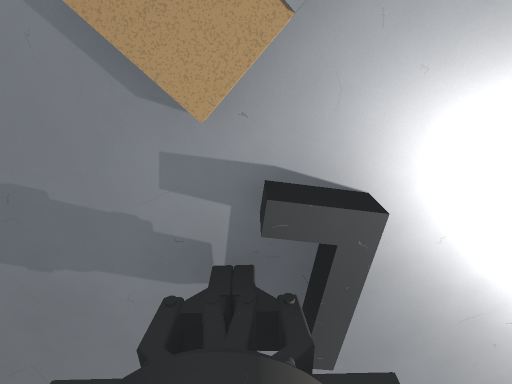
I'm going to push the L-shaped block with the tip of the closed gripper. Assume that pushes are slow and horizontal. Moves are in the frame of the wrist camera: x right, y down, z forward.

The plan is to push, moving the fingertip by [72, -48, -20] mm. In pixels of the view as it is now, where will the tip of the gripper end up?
[414, 178]

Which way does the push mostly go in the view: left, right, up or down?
right

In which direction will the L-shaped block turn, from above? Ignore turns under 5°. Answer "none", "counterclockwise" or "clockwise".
clockwise
